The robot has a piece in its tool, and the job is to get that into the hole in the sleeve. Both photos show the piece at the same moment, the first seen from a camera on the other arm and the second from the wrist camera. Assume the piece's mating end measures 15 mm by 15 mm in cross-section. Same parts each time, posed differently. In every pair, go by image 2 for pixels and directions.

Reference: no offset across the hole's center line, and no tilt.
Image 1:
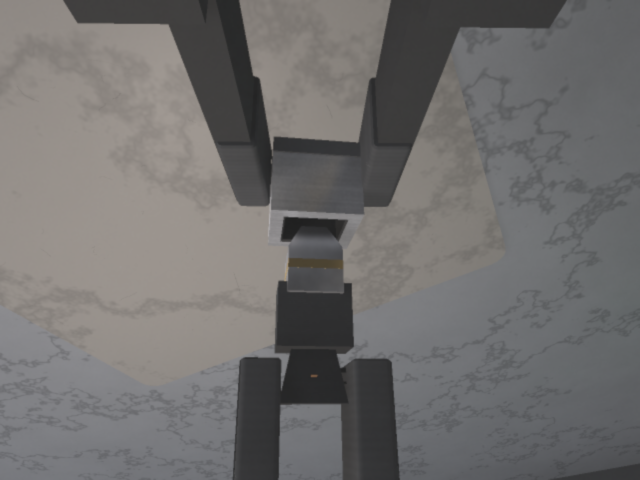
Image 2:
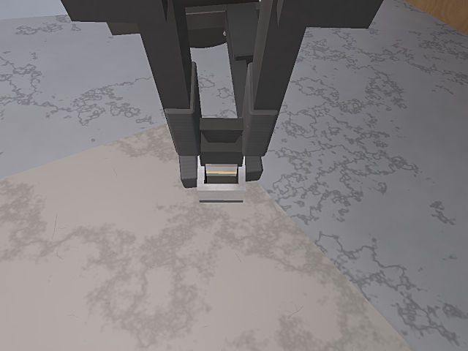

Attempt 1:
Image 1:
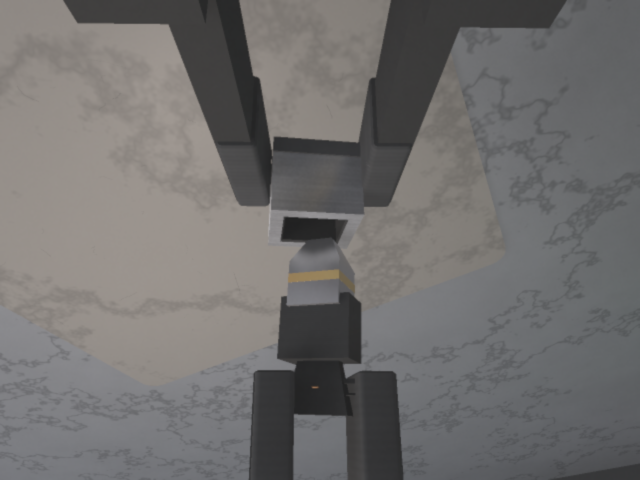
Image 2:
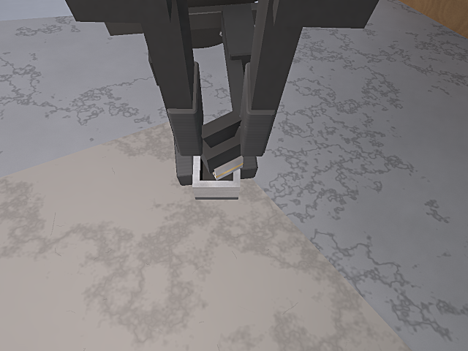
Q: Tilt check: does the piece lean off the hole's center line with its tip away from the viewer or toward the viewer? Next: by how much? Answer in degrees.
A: Away, 1 degree
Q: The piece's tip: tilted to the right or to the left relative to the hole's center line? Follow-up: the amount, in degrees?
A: Right, 2 degrees

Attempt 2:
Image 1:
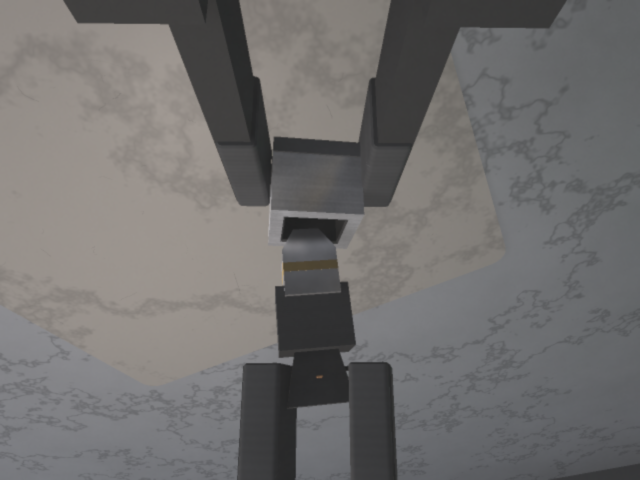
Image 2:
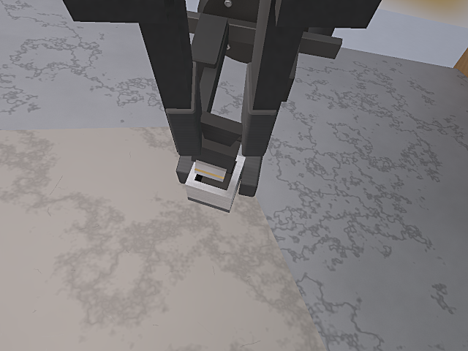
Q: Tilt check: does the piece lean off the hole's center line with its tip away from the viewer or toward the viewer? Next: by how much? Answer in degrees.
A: Away, 1 degree
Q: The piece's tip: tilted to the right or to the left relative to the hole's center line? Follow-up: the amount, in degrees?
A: Left, 5 degrees

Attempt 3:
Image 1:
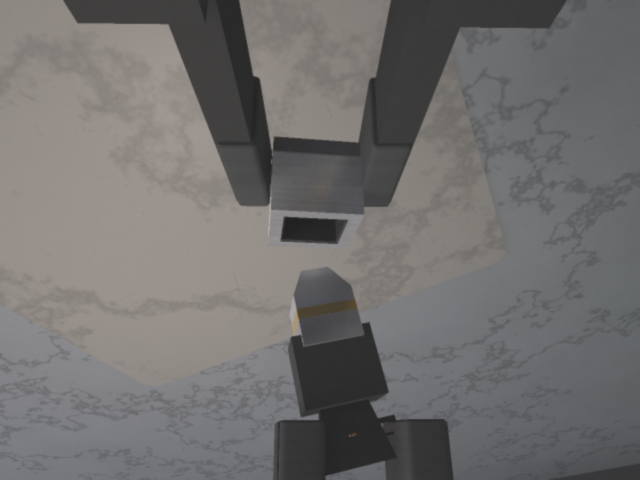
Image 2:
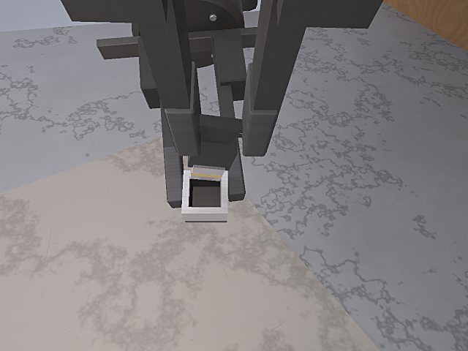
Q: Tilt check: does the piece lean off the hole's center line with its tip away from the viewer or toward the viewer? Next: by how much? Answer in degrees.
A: Toward, 3 degrees
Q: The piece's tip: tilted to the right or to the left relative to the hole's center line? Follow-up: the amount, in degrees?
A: Left, 12 degrees

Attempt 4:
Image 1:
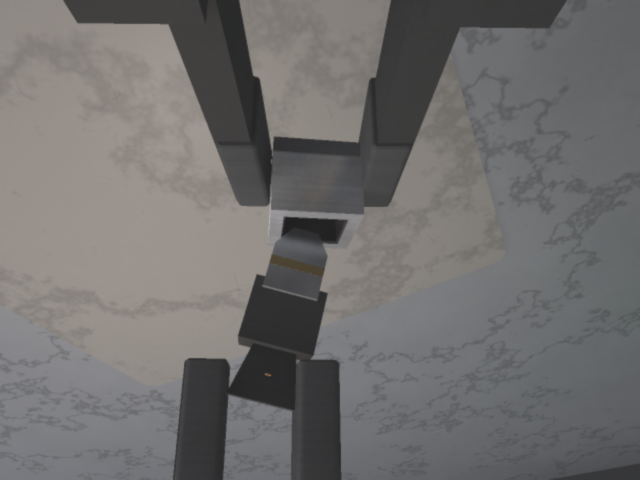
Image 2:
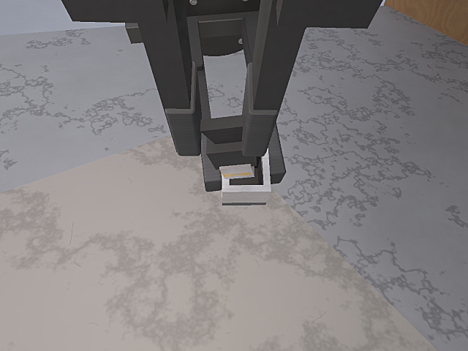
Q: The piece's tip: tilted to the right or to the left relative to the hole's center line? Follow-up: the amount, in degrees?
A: Right, 13 degrees

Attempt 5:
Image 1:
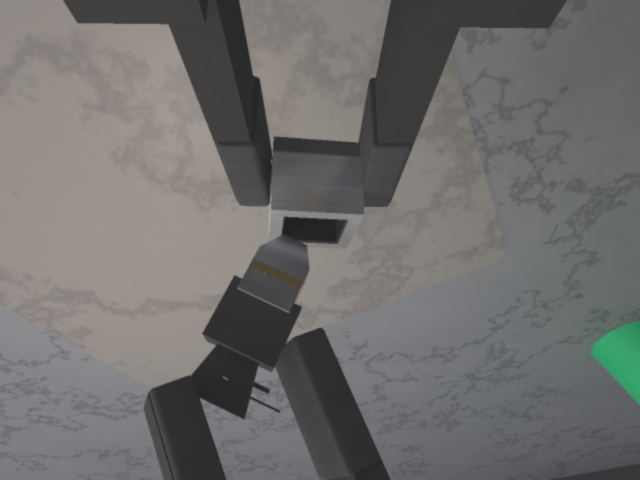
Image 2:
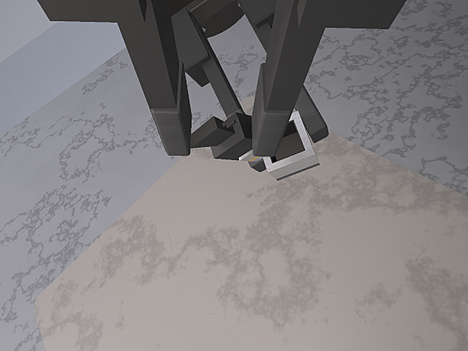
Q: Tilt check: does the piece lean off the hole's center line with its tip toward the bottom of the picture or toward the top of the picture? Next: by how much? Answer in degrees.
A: Up, 8 degrees
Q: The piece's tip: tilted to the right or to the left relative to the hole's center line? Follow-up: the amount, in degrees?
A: Right, 23 degrees
